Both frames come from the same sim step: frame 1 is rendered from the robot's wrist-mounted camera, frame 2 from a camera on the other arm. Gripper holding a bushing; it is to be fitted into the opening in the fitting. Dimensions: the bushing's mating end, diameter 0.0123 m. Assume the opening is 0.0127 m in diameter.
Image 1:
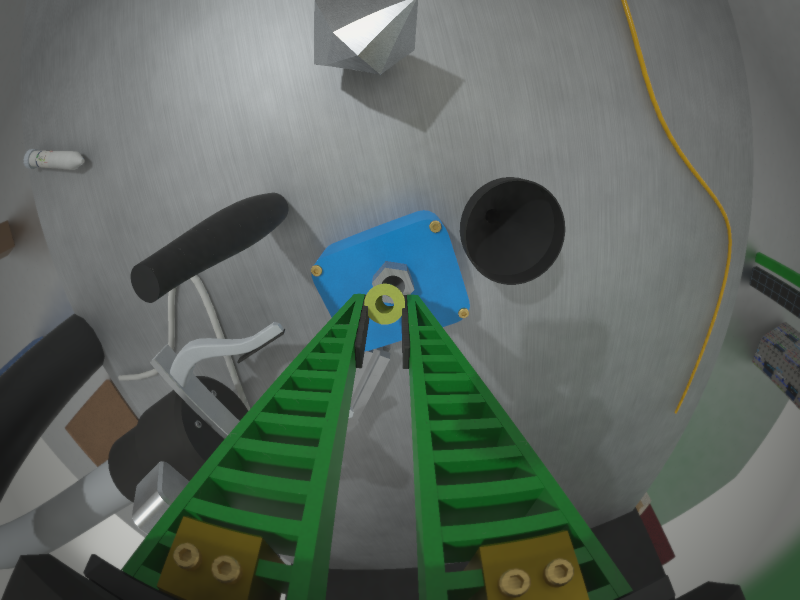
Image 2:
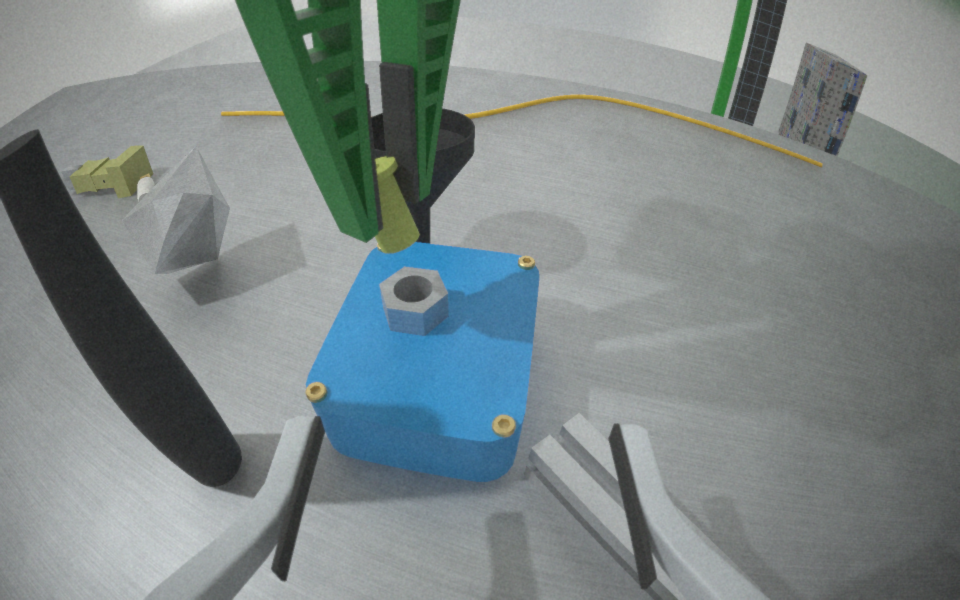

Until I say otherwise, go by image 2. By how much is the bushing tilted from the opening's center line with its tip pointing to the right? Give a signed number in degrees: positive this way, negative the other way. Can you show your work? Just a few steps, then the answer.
Tip at (400, 241)
10 mm back along its center line: (386, 212)
If it were straight, that would be at (397, 213)
The difference has a component of 10.7 px to the left
At about 3.51 px/mm, that's 10.7 / 3.51 = 3.0 mm
Its back end leans asin(3.0 / 10) = 17° that way, so its tip points to the right
Answer: 17
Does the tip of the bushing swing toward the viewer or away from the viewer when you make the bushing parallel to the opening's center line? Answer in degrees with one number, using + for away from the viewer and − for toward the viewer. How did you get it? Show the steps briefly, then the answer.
Tip at (400, 241)
10 mm back along its center line: (386, 212)
If it were straight, that would be at (397, 213)
The difference has a component of 3.1 px away from the viewer
At about 1.93 px/mm, that's 3.1 / 1.93 = 1.6 mm
Its back end leans asin(1.6 / 10) = 9° that way, so its tip points toward the viewer
Answer: 9
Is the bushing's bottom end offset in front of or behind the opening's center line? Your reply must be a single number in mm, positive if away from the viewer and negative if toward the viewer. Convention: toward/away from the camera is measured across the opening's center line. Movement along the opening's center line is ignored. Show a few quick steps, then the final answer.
Image 2: tip at (400, 241), opening at (413, 288)
Image 1: tip at (390, 298), opening at (393, 286)
Let g be the gap along the axis, d the offset away from image 2's camera, and s the offset to the right in image 2
s ≈ -2.5 mm
In image 2 it looks 14.3 mm out along the axis: 0.73 g + 0.68 d + 0.01 s = 14.3
In image 1 it looks 5.6 mm out along the axis: 0.4 g - 0.61 d + 0.68 s = 5.6
Solving: g = 19.1 mm, d = 0.6 mm
Answer: 0.6
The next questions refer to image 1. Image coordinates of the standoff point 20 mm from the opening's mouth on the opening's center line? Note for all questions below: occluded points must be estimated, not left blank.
(392, 303)
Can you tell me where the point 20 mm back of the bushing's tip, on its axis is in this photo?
(385, 303)
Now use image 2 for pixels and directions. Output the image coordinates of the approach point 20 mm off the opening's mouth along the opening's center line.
(408, 239)
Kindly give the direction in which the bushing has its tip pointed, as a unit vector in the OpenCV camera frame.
[0.30, 0.75, 0.59]
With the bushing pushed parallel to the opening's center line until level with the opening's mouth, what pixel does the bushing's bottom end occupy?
(405, 288)
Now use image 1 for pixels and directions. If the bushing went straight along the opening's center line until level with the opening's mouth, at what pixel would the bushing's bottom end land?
(390, 282)
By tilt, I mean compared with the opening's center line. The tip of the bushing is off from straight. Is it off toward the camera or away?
away
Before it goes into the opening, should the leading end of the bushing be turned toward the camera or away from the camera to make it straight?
toward
